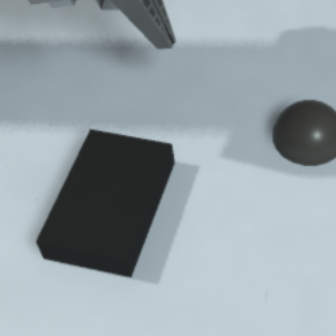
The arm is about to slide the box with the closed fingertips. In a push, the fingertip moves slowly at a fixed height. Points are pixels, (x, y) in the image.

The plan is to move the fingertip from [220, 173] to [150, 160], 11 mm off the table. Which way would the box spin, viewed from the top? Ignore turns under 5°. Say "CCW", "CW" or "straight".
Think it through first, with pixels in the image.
In the image, it goes mostly left.
The center of mass is at [109, 199].
The push's line passes above the center of mass.
Pushing left, above the center of mass, turns it counterclockwise.
Answer: CCW
